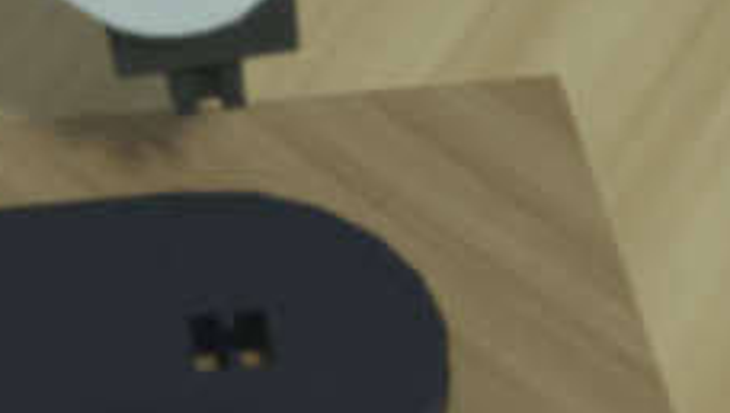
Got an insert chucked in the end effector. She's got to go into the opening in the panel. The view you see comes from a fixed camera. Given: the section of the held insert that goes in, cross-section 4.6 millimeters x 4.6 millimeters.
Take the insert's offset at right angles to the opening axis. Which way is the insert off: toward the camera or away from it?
Away from the camera, 4 mm.
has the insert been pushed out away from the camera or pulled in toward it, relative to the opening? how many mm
pushed out away from the camera, 4 mm
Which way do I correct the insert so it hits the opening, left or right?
right
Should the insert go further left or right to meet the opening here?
right
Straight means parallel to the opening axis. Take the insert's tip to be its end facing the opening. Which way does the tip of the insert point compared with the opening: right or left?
Right
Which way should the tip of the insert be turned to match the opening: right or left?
Left
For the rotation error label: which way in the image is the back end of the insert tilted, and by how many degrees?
Left, 6°
